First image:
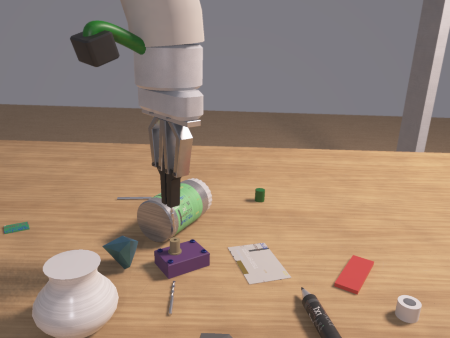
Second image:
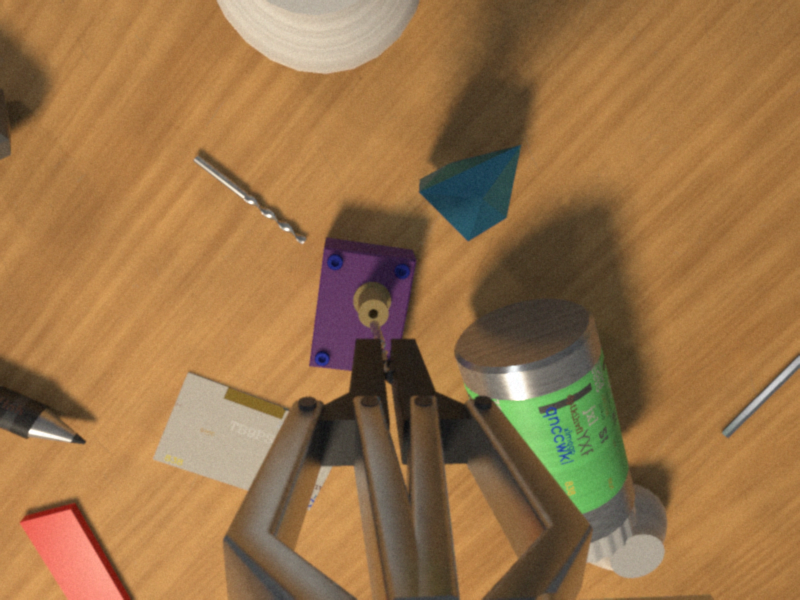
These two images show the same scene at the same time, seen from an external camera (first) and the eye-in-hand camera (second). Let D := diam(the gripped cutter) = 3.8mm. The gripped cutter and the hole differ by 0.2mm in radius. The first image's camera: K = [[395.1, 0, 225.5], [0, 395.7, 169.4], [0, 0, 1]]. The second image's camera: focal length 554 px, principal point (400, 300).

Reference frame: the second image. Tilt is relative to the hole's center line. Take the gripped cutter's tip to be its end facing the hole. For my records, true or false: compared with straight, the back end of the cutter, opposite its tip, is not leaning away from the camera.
True
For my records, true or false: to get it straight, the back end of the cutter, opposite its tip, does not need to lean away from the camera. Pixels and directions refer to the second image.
False
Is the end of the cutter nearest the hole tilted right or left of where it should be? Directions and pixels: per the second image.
left
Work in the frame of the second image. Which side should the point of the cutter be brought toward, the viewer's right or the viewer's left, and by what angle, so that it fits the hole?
The viewer's right, 3°
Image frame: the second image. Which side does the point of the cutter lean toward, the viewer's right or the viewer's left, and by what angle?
The viewer's left, 3°
